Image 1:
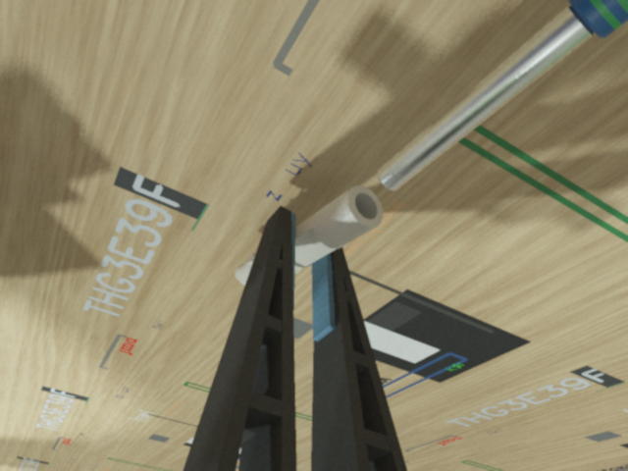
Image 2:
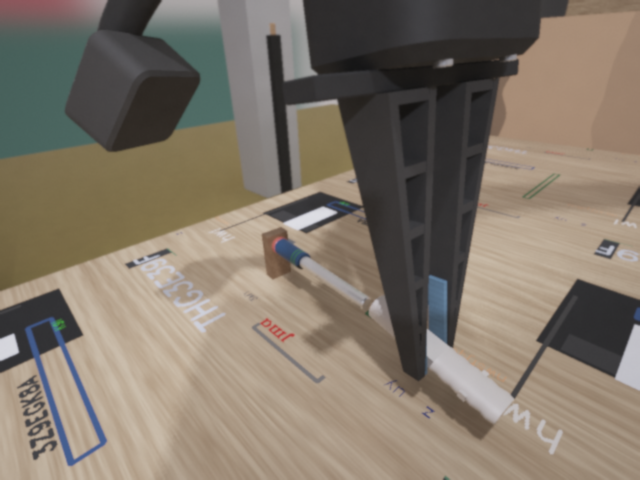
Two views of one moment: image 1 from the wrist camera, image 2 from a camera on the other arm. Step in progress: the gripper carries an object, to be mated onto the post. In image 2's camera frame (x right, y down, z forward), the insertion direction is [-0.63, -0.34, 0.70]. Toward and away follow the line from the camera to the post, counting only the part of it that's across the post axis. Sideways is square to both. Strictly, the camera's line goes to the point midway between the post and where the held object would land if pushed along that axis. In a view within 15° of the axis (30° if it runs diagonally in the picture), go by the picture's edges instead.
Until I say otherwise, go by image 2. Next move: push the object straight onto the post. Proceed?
Not yet. Swing the object's tail end 6° up in the image and 6° toward the camera, pivoting on its leading end. Shift the object 2 mm down in the image and 3 mm away from the camera. Then guide it straight on.
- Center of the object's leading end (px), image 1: (366, 206)
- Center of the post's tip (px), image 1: (386, 180)
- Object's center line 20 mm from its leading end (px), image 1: (323, 233)
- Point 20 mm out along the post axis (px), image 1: (339, 218)
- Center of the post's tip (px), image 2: (366, 304)
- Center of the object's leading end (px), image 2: (377, 305)
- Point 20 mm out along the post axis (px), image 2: (396, 324)
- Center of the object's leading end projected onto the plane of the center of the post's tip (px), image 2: (366, 298)
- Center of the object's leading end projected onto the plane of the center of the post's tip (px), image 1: (385, 190)
